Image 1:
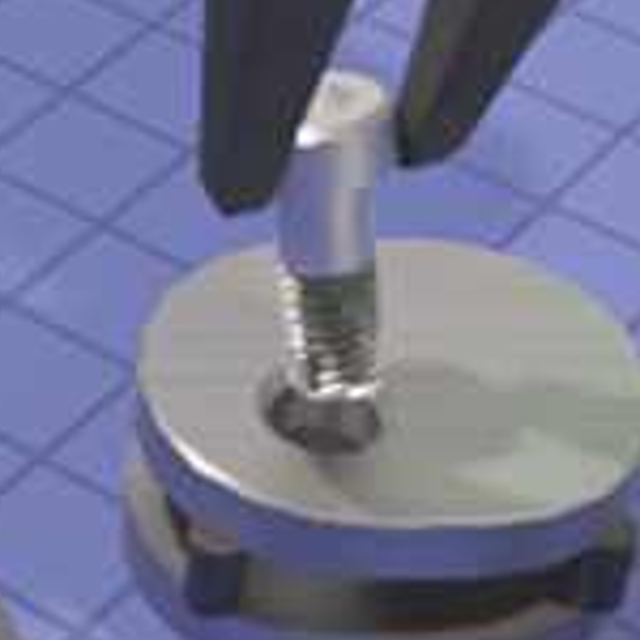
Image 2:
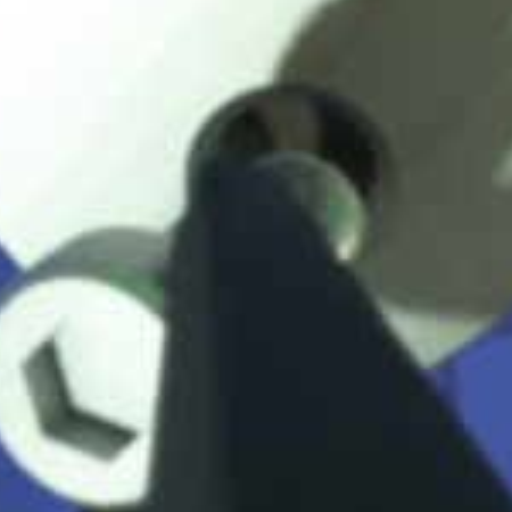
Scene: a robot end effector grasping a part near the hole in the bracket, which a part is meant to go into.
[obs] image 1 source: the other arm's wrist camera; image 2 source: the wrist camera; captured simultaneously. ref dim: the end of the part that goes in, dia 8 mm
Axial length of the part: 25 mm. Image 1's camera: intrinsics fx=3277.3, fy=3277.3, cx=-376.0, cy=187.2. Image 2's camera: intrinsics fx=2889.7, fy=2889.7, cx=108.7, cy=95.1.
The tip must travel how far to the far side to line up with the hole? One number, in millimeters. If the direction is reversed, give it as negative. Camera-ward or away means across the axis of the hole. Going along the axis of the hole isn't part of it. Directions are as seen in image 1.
0.9

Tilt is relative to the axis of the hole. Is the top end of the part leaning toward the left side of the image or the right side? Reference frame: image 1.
Left side

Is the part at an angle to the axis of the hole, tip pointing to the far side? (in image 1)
No
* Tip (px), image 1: (337, 378)
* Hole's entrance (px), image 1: (326, 406)
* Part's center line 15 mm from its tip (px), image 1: (323, 214)
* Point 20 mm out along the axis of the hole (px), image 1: (355, 217)
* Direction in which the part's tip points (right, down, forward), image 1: [0.17, 0.90, 0.40]
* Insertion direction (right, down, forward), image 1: [0.02, 0.79, 0.62]
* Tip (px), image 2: (299, 220)
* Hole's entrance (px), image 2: (290, 184)
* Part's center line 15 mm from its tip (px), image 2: (180, 316)
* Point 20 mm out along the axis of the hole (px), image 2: (240, 338)
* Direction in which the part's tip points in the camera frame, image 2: [0.44, -0.27, 0.86]
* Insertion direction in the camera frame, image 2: [0.18, -0.34, 0.92]
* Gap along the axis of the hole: 4.0 mm
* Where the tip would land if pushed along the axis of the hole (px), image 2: (307, 193)
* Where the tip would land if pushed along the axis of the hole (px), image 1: (332, 414)
